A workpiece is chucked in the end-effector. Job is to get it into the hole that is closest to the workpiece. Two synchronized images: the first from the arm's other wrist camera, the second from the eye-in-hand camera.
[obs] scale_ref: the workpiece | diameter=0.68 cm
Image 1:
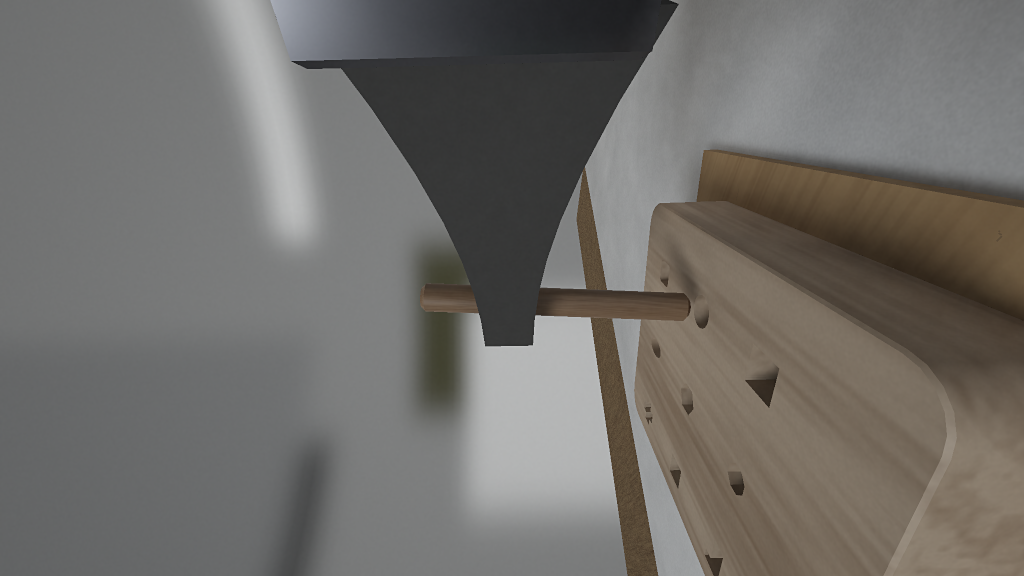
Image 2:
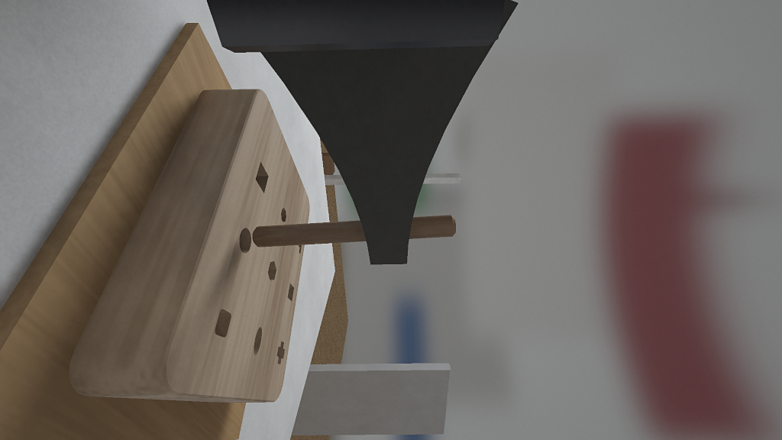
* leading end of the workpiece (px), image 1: (686, 307)
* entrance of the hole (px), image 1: (701, 311)
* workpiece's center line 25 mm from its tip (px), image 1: (583, 303)
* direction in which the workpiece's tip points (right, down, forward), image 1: [1.00, 0.04, 0.02]
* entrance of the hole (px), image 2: (245, 240)
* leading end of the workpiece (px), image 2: (256, 236)
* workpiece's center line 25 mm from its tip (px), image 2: (332, 232)
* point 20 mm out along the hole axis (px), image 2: (306, 239)
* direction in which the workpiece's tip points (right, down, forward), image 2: [-1.00, 0.06, 0.07]
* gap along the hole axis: 0.004 m
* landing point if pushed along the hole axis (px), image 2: (243, 237)
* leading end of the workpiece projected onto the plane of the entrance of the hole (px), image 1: (702, 306)

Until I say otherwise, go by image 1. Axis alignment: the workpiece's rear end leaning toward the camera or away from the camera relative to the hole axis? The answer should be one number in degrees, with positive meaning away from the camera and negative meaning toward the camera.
-2

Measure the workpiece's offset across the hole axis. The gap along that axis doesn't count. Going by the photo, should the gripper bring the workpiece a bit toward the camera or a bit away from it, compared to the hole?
A bit away from the camera, 1 mm.

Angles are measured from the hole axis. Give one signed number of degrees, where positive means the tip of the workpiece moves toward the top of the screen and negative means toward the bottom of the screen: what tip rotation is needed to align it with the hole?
4

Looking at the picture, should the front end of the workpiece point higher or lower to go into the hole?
higher
